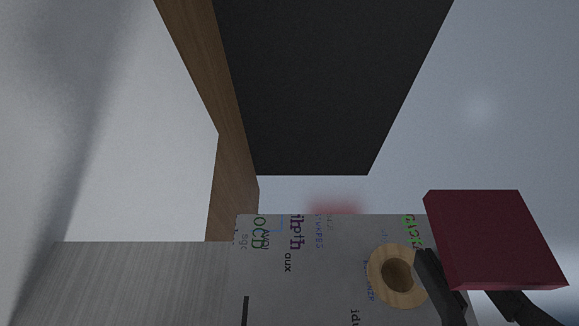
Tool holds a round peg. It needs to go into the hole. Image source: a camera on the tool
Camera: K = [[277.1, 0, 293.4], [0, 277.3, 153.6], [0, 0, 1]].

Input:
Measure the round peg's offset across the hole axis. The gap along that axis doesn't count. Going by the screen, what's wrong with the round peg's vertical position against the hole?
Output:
It's low

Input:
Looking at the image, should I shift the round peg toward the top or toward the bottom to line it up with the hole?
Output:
Shift it toward the top of the image.

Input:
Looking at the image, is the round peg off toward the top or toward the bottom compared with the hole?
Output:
It's off toward the bottom of the image.

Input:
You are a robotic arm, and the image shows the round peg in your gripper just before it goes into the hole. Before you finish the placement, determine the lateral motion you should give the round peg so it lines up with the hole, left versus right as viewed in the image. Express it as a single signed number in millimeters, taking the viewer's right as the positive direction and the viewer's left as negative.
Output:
-3.7 mm

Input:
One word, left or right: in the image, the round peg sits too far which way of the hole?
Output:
right
